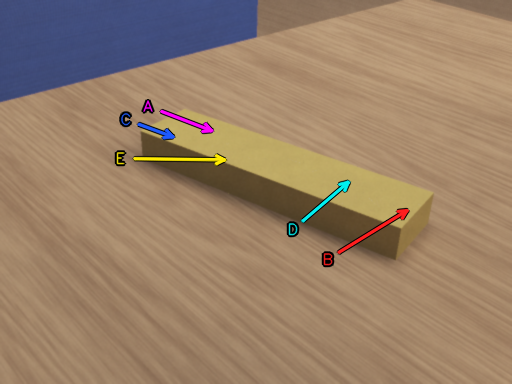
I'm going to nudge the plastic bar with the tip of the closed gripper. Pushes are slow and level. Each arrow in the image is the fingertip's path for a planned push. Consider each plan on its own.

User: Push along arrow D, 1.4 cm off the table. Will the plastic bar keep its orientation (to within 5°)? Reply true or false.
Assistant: false

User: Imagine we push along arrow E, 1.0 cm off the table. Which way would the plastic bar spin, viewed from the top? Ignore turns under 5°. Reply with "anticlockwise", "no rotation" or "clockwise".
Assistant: clockwise

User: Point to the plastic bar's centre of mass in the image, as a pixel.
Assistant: (275, 174)
